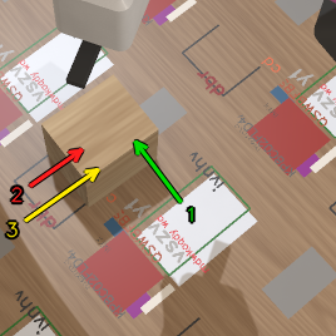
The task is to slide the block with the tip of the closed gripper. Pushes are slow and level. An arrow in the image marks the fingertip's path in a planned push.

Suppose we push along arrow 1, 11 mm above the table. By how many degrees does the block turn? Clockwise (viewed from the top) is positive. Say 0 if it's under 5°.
-27
